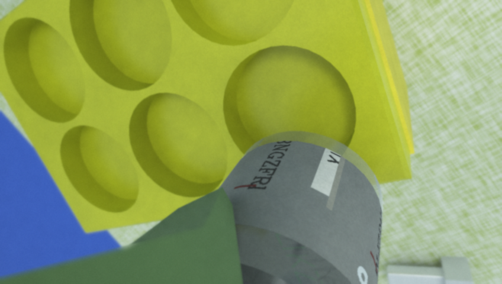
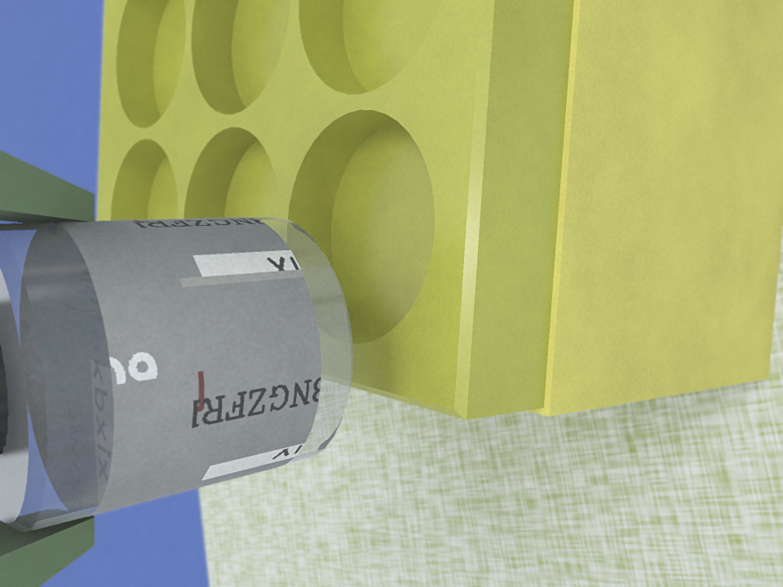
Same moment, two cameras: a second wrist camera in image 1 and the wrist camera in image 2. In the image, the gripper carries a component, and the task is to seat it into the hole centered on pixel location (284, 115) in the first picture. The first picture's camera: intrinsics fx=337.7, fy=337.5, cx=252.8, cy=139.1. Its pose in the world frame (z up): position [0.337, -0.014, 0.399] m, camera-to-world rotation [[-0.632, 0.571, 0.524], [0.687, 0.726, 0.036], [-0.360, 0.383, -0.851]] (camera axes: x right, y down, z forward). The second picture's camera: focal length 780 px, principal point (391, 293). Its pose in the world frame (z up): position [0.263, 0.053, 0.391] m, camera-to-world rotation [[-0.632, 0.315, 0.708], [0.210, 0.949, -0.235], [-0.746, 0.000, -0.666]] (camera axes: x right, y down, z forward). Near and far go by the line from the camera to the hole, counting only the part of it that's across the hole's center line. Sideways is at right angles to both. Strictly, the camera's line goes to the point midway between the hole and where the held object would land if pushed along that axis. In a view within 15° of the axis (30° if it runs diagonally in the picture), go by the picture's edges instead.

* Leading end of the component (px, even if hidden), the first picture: (305, 193)
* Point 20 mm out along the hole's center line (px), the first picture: (268, 134)
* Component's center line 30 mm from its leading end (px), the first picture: (281, 255)
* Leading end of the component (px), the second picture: (286, 338)
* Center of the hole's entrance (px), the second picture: (352, 227)
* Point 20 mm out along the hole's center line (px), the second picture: (281, 222)
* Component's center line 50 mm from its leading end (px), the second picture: (41, 372)
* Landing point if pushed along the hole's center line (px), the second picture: (360, 334)
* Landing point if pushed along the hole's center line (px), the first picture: (317, 167)
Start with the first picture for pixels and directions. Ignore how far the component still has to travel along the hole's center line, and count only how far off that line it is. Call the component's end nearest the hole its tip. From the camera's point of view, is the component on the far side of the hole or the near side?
The far side
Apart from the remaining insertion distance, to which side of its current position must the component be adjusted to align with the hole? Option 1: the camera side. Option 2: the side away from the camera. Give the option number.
1
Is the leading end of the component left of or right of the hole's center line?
Right
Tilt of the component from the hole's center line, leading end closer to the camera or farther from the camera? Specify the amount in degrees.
Closer, 4.9 degrees
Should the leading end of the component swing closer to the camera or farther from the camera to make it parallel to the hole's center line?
Farther
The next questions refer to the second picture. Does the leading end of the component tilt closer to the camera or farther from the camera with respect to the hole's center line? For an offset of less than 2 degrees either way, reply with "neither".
Closer
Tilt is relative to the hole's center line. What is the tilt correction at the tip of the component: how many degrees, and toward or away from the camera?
2.5° away from the camera
